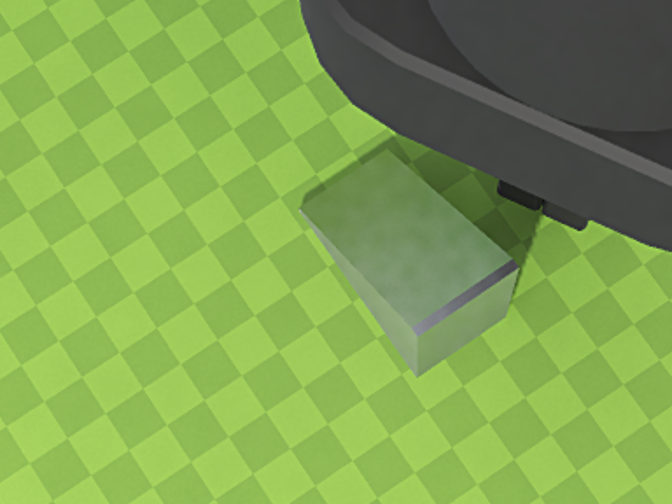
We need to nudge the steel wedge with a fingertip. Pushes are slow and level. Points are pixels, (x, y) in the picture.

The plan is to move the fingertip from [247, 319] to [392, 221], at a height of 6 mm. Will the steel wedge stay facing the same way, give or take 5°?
No
